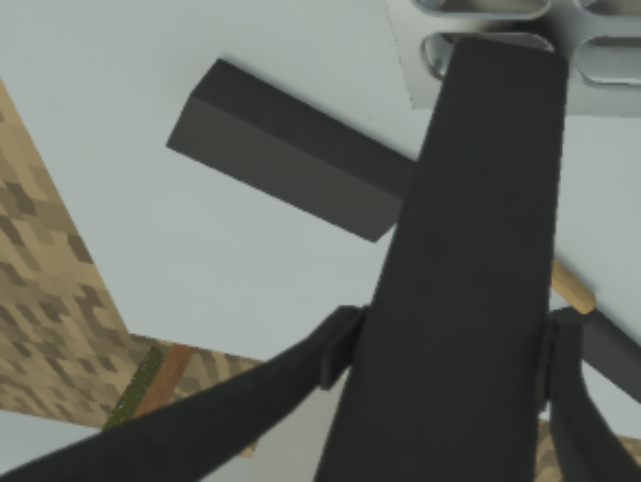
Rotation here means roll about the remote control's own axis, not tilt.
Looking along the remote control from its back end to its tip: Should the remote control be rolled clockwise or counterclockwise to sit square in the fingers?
Counterclockwise

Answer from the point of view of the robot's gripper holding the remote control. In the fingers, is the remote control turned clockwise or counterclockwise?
Clockwise

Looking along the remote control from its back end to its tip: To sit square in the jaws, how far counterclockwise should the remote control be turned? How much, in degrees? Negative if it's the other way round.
12

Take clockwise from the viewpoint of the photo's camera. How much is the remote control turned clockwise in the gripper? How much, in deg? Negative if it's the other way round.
12

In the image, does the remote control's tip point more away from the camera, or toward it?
Away
